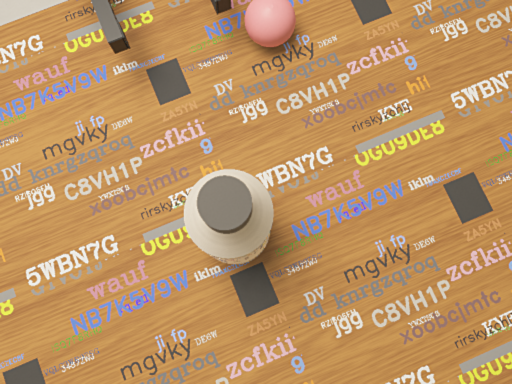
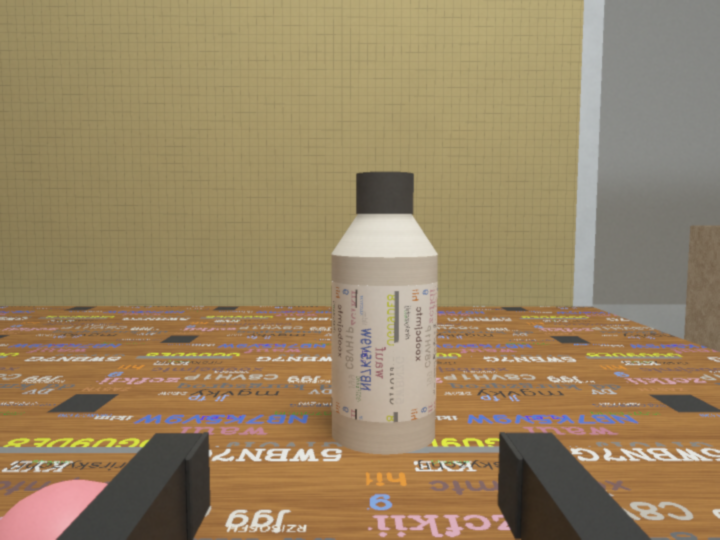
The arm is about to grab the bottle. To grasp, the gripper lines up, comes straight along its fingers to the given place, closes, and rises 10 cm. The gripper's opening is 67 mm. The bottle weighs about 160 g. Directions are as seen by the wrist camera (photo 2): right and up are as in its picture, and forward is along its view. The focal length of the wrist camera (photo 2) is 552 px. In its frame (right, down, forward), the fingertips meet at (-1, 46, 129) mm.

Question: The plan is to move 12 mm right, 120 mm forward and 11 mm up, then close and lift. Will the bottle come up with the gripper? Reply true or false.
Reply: false
